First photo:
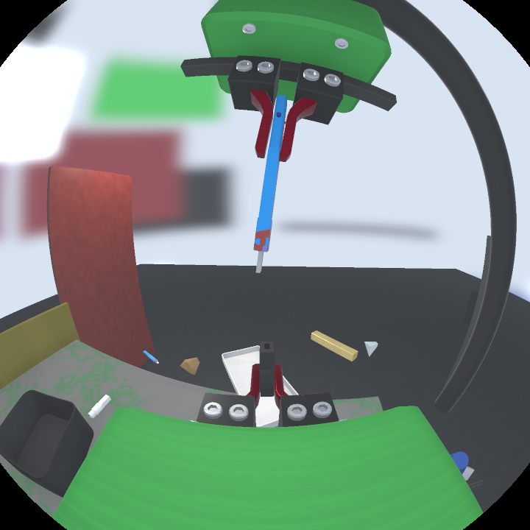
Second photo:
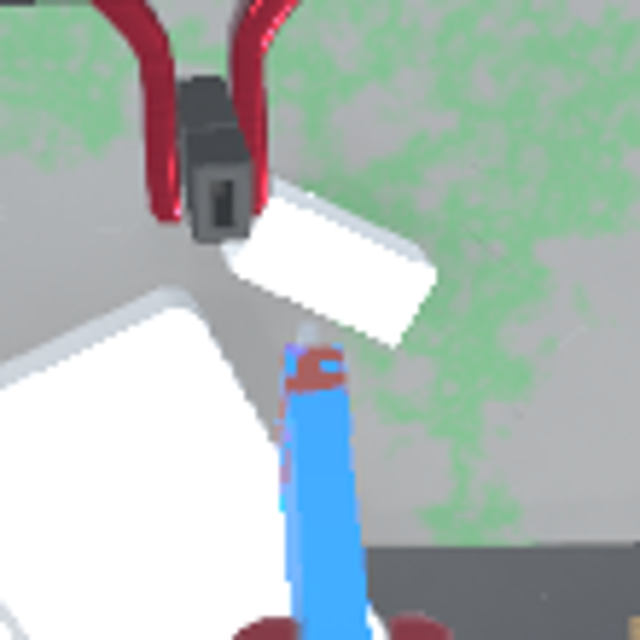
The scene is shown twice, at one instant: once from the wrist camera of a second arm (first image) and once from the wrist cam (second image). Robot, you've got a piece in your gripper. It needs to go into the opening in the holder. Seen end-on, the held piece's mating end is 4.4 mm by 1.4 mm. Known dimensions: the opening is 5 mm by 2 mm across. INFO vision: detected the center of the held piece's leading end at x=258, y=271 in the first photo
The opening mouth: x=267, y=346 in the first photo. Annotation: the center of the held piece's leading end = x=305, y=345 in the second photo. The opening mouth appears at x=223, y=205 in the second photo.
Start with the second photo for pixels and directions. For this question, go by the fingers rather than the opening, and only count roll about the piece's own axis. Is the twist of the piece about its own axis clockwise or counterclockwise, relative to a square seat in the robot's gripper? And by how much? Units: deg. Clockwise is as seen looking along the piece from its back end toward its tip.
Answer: Hard to tell from this view: probably between 19° clockwise and 16° counterclockwise. I'd look again from closer, or from another side.
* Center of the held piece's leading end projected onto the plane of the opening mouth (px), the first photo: x=259, y=347
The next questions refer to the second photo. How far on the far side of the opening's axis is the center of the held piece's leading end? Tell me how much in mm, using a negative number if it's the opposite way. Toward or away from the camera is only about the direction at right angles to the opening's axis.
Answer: -0.8
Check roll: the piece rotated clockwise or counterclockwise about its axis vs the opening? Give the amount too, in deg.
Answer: Hard to tell from this view: probably between 34° clockwise and 1° counterclockwise. I'd look again from closer, or from another side.
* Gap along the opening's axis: 29.8 mm
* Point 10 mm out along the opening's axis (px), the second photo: x=236, y=252
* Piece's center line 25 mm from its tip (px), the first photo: x=267, y=201
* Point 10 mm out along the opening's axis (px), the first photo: x=267, y=323
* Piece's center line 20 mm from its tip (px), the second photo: x=316, y=480
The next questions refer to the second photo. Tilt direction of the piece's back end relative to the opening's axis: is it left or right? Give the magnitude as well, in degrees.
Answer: 7° left
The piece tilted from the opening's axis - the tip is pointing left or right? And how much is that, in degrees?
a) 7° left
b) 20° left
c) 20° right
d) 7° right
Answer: d
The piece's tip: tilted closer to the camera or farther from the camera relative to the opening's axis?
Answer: Farther
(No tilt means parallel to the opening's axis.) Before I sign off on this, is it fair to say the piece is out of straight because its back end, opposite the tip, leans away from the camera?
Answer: No
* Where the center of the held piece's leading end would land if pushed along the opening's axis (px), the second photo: x=254, y=188
